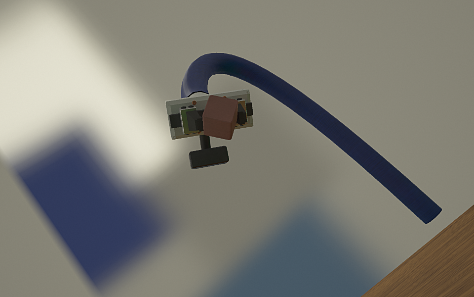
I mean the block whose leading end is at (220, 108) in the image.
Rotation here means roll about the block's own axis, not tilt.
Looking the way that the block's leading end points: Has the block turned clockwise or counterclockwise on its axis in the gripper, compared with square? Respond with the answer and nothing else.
Counterclockwise

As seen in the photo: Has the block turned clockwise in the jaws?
Yes

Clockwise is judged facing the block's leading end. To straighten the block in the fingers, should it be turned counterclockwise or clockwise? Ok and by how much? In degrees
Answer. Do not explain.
Counterclockwise, 27°
